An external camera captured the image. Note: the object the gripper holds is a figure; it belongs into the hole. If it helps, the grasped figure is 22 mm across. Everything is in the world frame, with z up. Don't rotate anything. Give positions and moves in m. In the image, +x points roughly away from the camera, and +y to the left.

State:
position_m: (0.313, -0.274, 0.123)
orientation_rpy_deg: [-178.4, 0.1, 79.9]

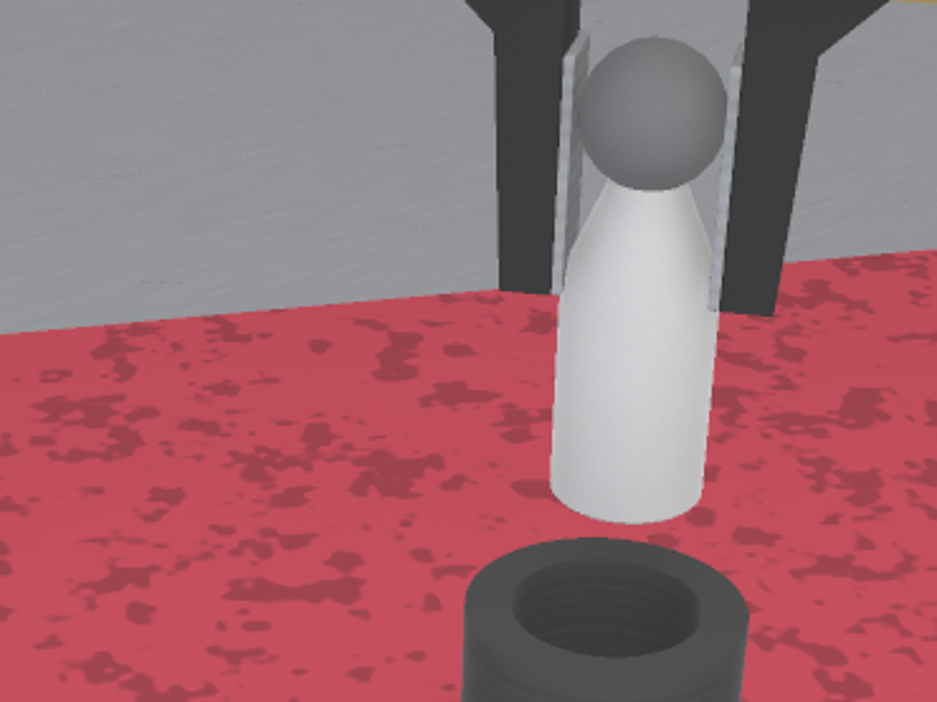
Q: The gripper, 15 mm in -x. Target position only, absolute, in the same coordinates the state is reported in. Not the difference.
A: (0.298, -0.274, 0.123)
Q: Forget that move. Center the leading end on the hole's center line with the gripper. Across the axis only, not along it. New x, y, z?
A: (0.299, -0.271, 0.123)
